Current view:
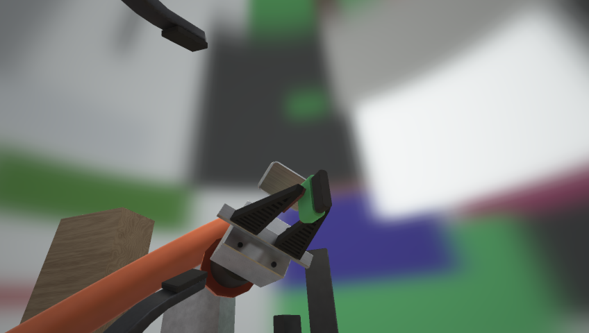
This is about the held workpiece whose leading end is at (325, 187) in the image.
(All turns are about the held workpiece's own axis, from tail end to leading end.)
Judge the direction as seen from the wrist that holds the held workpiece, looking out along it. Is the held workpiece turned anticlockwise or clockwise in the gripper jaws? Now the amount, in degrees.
27° clockwise

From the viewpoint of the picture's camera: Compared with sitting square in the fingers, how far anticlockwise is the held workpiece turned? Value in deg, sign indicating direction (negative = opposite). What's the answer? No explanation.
27

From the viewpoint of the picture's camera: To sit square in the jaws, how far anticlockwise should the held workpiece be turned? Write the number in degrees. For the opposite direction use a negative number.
-27

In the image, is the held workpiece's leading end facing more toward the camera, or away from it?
Toward

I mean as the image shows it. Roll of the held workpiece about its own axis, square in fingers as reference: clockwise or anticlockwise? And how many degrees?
27° anticlockwise
